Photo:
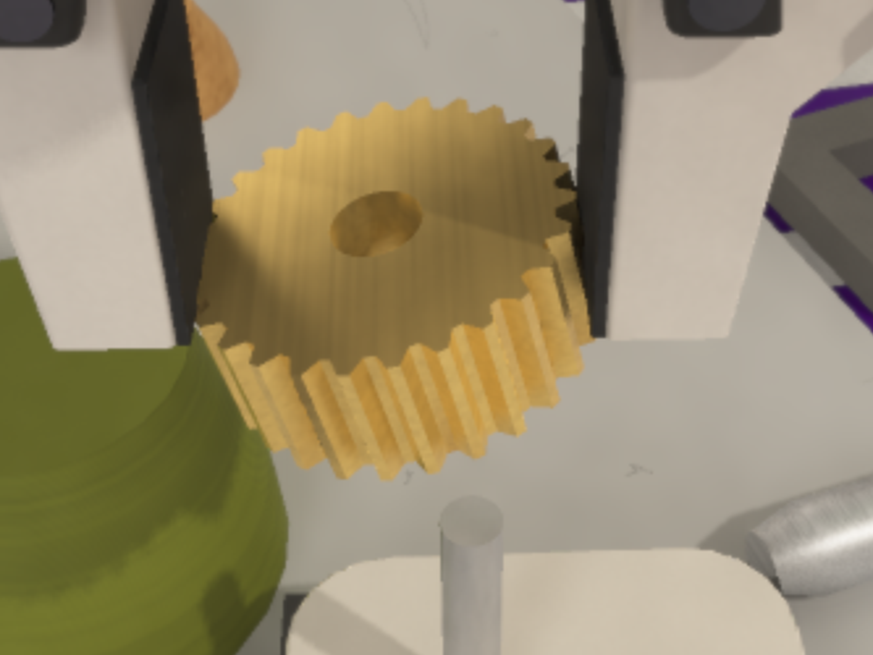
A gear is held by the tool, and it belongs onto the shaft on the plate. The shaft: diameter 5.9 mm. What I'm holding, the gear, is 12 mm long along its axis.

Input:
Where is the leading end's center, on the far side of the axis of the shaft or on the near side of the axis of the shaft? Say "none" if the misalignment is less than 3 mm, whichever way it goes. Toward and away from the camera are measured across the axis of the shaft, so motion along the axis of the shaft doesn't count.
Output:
none

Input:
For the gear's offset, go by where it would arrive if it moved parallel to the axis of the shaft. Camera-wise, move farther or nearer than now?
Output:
Farther

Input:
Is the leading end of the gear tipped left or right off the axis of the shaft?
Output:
right

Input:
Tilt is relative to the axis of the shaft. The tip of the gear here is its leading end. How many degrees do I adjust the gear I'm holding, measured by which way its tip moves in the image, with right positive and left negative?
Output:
-13°

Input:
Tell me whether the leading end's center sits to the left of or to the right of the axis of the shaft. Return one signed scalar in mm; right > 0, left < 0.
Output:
-5

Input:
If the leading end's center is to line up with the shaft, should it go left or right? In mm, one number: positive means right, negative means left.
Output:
5
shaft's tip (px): (471, 520)
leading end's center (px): (413, 327)
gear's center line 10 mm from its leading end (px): (381, 237)
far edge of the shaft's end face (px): (470, 495)
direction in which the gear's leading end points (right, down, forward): [0.23, 0.75, 0.63]
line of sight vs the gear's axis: 46 deg
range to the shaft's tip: 13.7 cm
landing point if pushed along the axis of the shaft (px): (420, 529)
